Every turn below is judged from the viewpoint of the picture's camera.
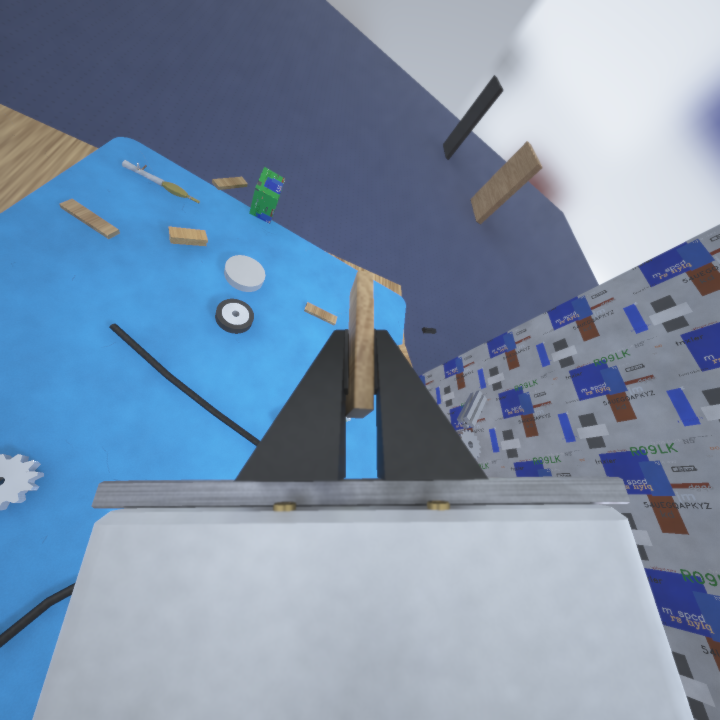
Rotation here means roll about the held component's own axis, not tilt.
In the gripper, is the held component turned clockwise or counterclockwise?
Clockwise
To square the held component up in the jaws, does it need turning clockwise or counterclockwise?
Counterclockwise
